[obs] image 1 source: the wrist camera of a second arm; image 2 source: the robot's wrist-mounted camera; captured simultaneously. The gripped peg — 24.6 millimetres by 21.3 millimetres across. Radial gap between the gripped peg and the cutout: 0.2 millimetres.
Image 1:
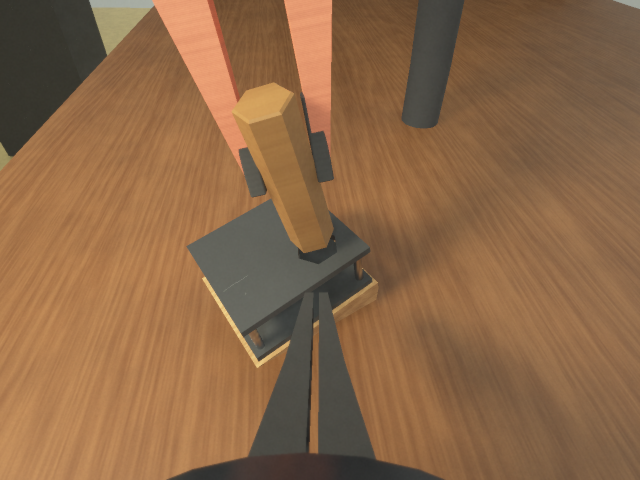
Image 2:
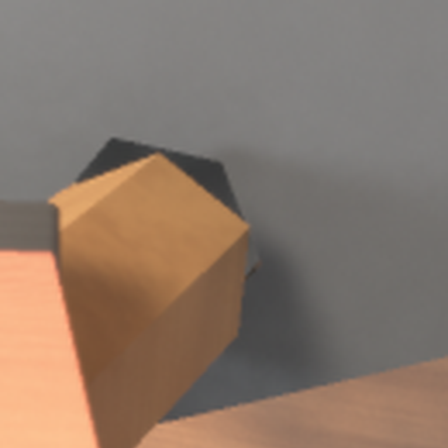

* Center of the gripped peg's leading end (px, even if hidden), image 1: [312, 235]
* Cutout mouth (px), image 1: [316, 246]
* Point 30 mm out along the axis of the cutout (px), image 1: [308, 209]
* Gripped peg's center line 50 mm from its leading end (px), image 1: [288, 170]
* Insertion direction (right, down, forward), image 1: [0.14, 0.65, 0.75]
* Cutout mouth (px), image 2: [152, 238]
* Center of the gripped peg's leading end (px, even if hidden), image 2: [152, 259]
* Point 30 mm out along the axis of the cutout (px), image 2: [70, 352]
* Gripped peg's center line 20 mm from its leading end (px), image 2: [85, 320]
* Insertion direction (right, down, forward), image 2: [0.36, -0.44, 0.82]
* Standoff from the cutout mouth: 7 mm
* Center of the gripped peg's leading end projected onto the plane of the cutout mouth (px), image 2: [170, 233]
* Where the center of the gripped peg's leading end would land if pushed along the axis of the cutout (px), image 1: [314, 244]

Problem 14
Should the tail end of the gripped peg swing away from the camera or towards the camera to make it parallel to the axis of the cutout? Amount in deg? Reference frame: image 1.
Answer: Away, 4°

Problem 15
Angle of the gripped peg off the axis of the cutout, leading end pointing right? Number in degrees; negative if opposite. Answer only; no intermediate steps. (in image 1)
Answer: 4

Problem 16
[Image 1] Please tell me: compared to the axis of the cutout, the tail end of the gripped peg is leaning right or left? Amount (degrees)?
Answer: Left, 4°

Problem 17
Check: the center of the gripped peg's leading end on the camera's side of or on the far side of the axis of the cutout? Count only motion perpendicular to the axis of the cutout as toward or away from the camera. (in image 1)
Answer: Far side

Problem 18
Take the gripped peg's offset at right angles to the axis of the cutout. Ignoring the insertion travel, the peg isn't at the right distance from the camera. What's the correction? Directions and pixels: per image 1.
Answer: Bring it closer to the camera.

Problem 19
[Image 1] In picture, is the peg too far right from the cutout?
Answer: No

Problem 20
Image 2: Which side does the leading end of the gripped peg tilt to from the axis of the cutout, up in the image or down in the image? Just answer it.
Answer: Down
